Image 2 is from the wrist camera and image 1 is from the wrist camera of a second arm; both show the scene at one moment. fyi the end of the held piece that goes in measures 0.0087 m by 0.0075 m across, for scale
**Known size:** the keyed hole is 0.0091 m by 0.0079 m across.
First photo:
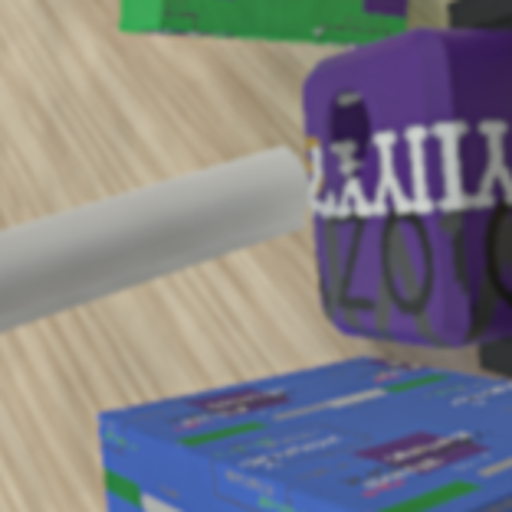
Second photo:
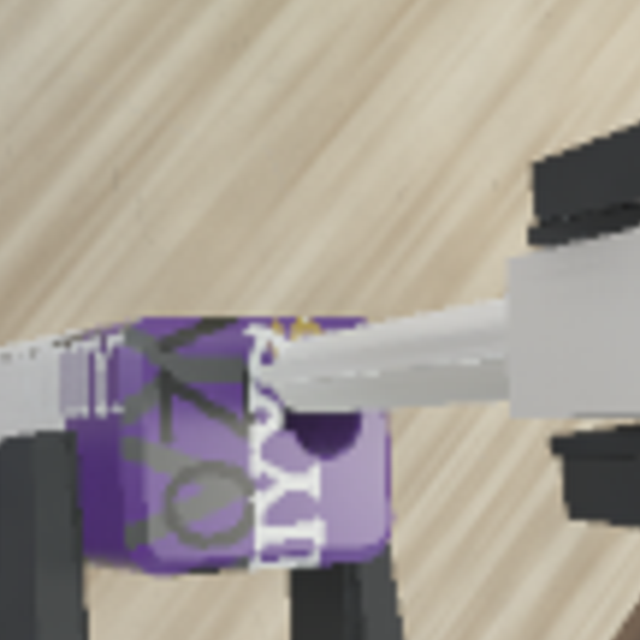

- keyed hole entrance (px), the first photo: (347, 130)
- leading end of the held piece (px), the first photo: (290, 181)
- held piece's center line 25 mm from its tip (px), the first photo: (65, 253)
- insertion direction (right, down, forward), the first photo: [0.81, -0.10, 0.58]
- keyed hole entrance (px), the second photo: (326, 417)
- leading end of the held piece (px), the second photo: (307, 375)
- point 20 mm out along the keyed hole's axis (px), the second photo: (432, 411)
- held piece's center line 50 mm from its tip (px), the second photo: (518, 348)
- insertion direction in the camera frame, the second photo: [-0.55, 0.02, 0.84]
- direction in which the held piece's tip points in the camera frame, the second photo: [-0.38, 0.01, 0.93]
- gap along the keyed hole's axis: 4.9 mm
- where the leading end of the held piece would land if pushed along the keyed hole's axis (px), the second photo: (284, 378)
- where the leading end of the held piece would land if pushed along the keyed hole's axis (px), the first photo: (330, 178)
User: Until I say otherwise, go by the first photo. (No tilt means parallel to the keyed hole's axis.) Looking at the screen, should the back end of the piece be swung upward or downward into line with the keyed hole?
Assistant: upward
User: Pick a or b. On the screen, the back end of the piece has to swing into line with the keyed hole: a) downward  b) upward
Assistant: b
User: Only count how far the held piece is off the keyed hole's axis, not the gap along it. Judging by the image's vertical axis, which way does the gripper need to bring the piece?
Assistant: Up
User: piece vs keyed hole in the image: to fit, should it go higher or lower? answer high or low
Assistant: high
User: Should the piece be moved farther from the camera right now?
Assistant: No
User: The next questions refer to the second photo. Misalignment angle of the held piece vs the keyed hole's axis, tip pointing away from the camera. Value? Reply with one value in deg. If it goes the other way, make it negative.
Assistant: +11
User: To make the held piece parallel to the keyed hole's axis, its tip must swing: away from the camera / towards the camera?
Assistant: towards
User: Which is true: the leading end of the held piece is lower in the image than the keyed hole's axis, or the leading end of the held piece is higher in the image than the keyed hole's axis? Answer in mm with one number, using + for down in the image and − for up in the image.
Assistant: -4.3
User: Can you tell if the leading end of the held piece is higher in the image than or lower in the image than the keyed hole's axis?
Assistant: higher
